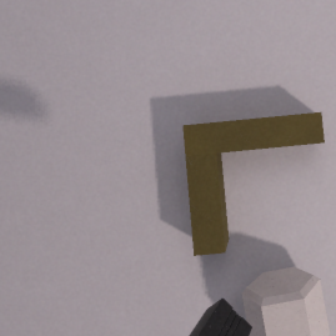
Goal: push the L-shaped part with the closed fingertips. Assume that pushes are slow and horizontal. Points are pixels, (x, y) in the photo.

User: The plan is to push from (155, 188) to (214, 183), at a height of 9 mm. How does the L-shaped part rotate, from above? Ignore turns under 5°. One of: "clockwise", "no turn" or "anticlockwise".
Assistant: anticlockwise
